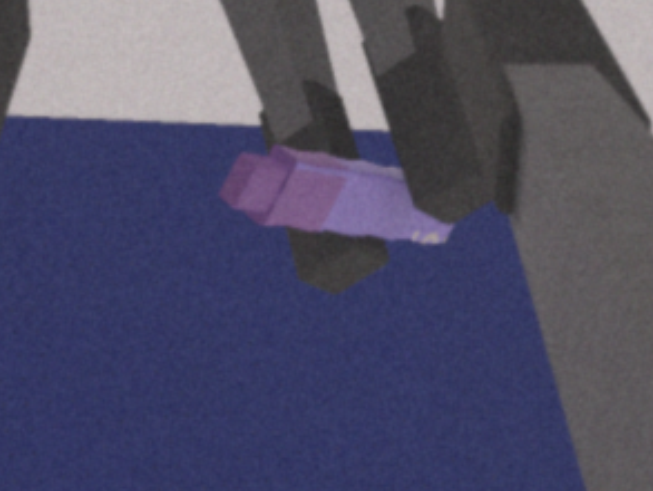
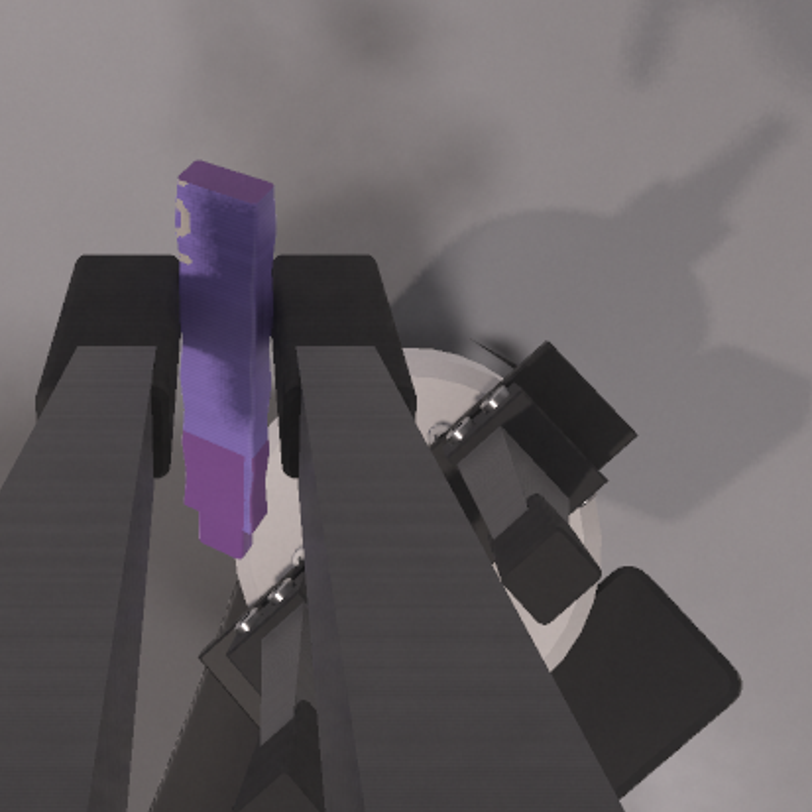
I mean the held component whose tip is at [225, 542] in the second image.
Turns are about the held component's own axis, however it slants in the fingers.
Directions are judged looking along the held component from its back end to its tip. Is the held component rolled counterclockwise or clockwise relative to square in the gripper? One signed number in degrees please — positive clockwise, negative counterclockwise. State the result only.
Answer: 30

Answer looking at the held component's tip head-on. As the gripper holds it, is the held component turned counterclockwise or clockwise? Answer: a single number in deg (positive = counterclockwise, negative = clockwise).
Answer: 30
